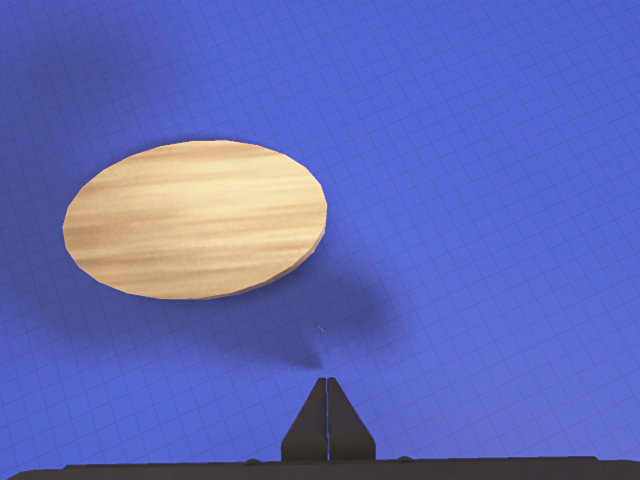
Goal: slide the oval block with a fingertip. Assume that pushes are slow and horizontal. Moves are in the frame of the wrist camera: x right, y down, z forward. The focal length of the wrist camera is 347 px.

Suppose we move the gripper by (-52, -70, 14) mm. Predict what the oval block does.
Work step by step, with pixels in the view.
The push goes from (326, 381) to (207, 208).
In the view, it goes mostly up.
The center of mass is at (200, 220).
The push's line passes right of the center of mass.
Pushing up, right of the center of mass, turns it counterclockwise.
Answer: It slides, and turns counterclockwise by about 10° (seen from above).

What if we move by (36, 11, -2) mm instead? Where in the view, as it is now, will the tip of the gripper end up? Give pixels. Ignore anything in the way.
(417, 411)

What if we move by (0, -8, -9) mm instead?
(327, 371)

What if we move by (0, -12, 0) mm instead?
(326, 350)

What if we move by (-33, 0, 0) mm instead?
(242, 381)
